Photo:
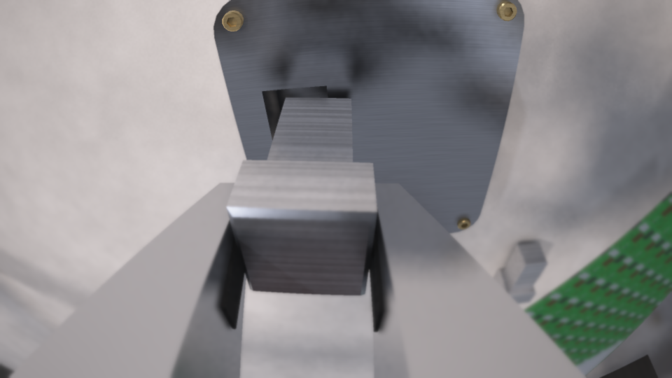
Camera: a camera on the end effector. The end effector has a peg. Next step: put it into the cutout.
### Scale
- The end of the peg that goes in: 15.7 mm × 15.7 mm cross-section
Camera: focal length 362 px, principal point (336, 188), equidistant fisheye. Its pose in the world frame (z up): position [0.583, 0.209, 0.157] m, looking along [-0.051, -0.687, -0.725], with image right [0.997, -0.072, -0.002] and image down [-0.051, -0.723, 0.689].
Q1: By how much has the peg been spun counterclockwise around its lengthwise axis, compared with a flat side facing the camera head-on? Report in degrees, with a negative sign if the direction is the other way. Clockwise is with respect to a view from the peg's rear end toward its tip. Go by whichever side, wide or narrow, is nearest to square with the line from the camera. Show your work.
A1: Across its tip, its midline runs from (290, 123) to (347, 125)
Square to the camera, that would run from (290, 121) to (347, 127)
So it's rolled about 7° counterclockwise
=> 7
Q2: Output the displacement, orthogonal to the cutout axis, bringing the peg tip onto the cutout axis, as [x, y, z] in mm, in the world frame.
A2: [-5.3, 1.6, 0.0]
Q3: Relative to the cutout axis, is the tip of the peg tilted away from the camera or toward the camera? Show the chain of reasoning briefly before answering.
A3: Tip at (318, 124)
30 mm back along its center line: (309, 207)
If it were straight, that would be at (312, 212)
The difference has a component of 4.0 px toward the camera
At about 3.62 px/mm, that's 4.0 / 3.62 = 1.1 mm
Its rear end leans asin(1.1 / 30) = 2° that way, so its tip points away from the camera
=> away
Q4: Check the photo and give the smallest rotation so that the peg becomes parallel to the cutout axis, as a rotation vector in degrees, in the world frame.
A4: [2, 1, 0]
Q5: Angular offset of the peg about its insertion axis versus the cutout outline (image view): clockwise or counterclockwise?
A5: clockwise
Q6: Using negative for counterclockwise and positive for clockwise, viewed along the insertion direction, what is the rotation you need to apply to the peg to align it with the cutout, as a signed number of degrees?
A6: -5°
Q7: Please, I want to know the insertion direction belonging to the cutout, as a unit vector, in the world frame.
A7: [0.00, 0.00, -1.00]
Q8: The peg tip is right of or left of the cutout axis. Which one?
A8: right
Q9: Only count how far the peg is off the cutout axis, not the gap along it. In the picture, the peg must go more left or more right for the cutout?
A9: More left
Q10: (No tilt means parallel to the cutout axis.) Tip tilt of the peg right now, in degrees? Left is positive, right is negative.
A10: -2°
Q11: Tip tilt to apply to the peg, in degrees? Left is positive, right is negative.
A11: +2°
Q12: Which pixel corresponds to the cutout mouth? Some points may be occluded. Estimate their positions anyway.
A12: (298, 115)
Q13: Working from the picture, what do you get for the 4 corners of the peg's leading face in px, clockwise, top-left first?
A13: (288, 98), (348, 99), (346, 148), (291, 147)
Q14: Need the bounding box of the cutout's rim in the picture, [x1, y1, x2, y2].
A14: [261, 85, 331, 143]
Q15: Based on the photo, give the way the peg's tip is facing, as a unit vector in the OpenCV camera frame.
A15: [0.02, -0.66, 0.75]
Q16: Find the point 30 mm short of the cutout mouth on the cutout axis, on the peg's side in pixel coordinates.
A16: (285, 199)
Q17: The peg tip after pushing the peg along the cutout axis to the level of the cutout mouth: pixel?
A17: (319, 119)
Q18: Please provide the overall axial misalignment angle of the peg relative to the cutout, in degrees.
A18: 3°
